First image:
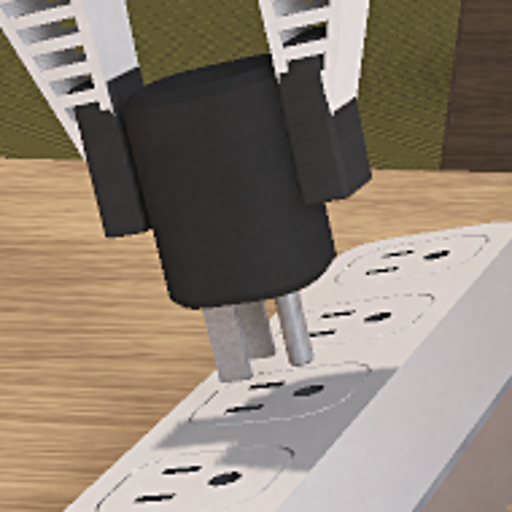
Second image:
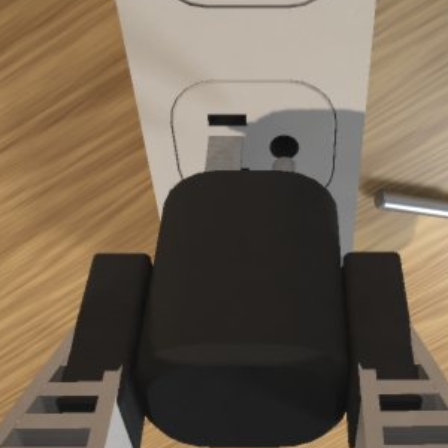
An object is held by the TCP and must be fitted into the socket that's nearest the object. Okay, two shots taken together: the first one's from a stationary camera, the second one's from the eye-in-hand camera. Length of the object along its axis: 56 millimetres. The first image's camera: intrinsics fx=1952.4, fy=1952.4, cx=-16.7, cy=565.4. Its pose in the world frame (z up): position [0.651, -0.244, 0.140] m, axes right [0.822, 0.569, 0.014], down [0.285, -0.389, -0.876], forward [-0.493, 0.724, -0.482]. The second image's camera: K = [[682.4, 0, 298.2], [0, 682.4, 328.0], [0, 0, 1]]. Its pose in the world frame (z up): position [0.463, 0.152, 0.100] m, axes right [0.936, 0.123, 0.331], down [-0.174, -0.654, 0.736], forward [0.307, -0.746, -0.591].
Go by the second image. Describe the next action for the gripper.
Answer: It's lined up and straight, so guide it straight in.

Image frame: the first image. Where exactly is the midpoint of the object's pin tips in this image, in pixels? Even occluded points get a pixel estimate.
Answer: (273, 366)

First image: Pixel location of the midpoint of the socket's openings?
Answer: (279, 394)

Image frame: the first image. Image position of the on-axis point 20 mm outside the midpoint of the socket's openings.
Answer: (256, 295)

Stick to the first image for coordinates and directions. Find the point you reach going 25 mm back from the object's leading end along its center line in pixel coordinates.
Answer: (243, 240)

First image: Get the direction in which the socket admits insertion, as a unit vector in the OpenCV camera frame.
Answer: [0.27, 0.90, 0.33]

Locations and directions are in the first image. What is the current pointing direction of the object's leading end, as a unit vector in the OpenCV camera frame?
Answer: [0.27, 0.91, 0.33]

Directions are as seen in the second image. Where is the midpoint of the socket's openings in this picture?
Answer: (255, 147)

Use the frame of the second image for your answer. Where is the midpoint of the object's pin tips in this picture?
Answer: (254, 165)

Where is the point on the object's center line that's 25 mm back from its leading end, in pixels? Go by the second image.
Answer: (250, 256)

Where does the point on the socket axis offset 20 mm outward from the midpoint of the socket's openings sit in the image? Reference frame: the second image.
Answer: (251, 214)

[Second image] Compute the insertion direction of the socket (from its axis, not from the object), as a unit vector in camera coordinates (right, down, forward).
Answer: [-0.01, -0.78, 0.63]

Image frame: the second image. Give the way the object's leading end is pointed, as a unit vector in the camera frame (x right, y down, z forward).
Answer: [-0.01, -0.78, 0.63]

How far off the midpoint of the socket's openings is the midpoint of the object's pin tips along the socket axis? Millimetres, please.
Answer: 5.7 mm

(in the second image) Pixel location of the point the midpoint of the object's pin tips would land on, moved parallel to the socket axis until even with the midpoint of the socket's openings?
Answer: (255, 147)

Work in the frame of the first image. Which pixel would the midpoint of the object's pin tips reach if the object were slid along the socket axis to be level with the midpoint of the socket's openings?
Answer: (280, 394)
